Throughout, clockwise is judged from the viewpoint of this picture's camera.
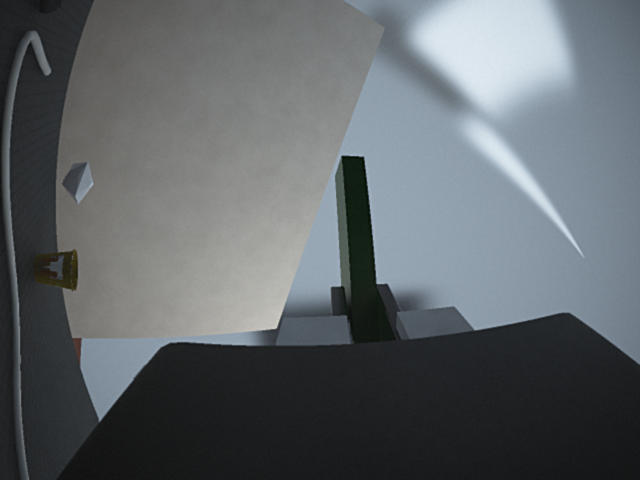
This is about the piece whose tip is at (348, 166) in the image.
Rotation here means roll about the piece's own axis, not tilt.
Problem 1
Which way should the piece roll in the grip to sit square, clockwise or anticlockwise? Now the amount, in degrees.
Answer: anticlockwise, 8.7 degrees
